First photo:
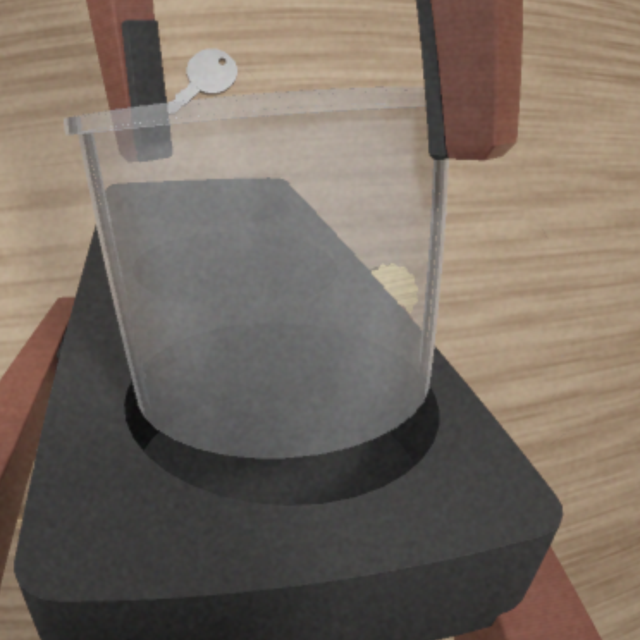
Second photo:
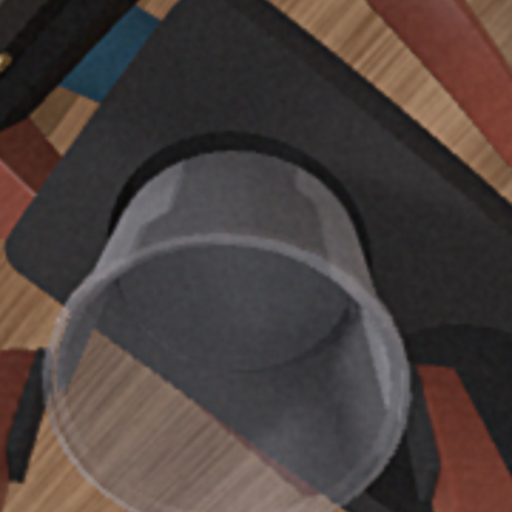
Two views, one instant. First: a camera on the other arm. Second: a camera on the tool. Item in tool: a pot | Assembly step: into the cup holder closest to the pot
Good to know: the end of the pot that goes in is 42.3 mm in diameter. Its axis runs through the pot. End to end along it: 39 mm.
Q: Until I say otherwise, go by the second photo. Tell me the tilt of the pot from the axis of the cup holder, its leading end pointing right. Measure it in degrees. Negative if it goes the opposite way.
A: -8
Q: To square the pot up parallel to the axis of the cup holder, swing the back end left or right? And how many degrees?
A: left, 8°
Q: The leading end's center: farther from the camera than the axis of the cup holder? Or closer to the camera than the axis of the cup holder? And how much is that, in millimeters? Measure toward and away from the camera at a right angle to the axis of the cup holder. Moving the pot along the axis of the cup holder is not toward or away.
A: 0.0 mm
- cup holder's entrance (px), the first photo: (283, 394)
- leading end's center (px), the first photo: (282, 375)
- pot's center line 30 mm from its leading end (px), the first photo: (268, 166)
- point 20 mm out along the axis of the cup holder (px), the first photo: (289, 267)
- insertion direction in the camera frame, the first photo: [0.01, 0.91, 0.41]
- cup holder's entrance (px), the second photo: (236, 258)
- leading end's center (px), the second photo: (236, 267)
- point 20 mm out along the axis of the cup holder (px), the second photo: (214, 315)
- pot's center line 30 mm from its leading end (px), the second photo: (228, 364)
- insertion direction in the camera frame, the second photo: [0.20, -0.54, 0.82]
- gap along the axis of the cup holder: 3.0 mm
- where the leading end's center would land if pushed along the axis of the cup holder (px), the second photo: (239, 260)
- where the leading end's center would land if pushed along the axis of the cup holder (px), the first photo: (281, 392)
